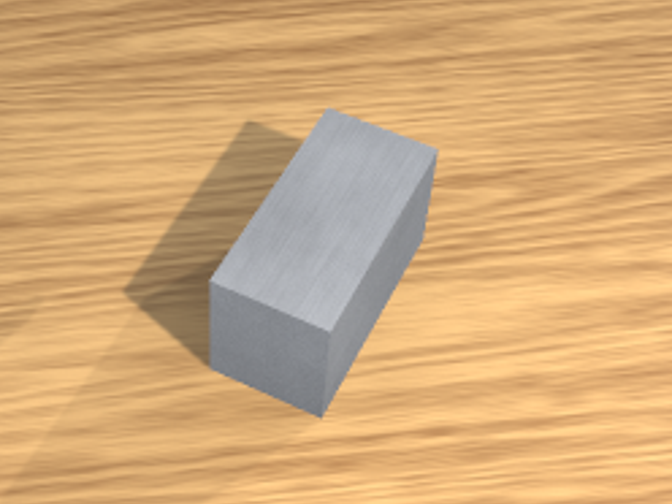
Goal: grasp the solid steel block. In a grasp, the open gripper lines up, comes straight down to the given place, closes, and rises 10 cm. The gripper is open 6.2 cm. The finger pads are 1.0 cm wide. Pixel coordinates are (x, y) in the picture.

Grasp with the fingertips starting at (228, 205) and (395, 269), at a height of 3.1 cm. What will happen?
It's held firmly, and lifts cleanly.
